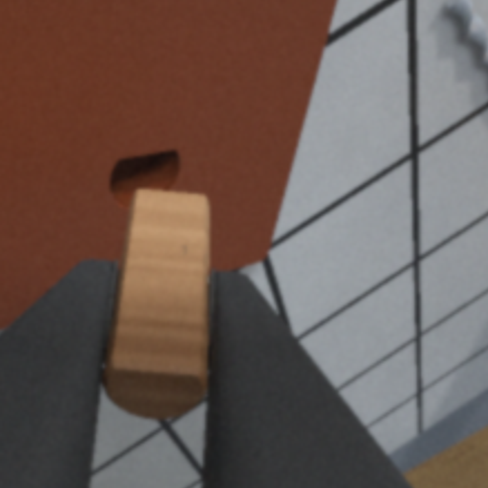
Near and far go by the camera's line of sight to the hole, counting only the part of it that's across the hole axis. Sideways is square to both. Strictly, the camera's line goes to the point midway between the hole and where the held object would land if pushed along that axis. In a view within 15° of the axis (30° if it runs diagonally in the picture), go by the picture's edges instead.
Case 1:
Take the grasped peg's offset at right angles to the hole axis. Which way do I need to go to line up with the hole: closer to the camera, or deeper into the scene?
Deeper into the scene.
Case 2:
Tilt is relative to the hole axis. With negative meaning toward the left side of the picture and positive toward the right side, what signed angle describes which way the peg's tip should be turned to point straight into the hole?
-23°
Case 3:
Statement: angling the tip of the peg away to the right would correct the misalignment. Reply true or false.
false
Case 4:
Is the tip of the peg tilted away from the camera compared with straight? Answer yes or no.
yes
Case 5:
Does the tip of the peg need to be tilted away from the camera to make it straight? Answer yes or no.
no
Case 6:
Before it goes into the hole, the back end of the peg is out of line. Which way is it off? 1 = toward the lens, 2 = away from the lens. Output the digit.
1
